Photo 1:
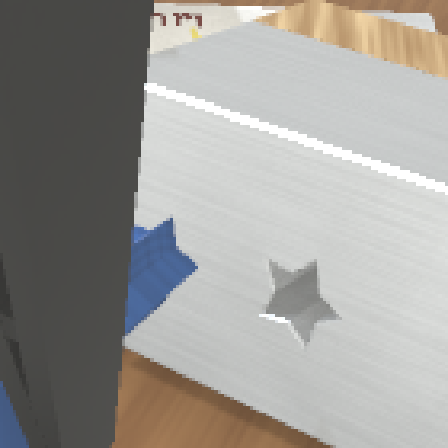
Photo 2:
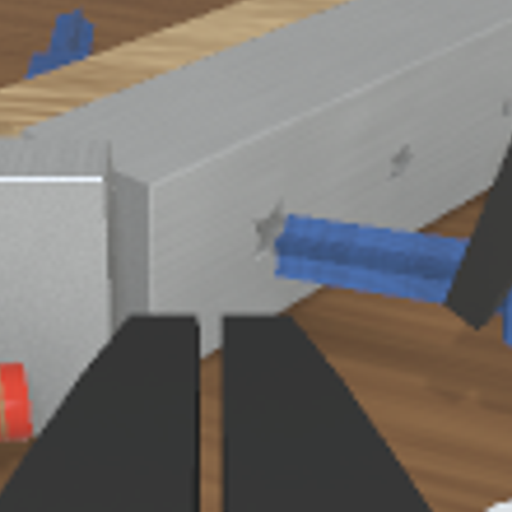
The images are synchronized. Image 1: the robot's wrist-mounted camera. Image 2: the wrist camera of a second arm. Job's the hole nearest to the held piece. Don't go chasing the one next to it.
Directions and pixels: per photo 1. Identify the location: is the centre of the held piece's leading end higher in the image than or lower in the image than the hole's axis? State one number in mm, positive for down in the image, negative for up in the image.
-14.0

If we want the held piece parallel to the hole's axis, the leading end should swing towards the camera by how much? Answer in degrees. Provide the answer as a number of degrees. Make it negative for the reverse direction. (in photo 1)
+15.2

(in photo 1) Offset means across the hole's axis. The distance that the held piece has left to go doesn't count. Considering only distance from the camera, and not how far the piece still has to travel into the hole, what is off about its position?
It is too far from the camera

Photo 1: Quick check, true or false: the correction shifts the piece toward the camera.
True

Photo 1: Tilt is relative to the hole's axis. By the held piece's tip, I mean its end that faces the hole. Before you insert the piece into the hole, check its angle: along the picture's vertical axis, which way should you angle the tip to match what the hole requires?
Down
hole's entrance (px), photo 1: (296, 301)
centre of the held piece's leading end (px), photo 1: (155, 255)
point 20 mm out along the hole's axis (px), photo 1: (203, 361)
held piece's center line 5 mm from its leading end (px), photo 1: (139, 269)
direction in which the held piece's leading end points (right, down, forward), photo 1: [0.34, -0.48, 0.81]
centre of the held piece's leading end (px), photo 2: (285, 247)
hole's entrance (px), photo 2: (273, 232)
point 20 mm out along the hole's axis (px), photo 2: (354, 266)
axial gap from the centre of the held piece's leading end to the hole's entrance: 13.6 mm
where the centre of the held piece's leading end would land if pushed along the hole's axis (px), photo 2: (229, 222)
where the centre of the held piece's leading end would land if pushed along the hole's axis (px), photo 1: (221, 221)
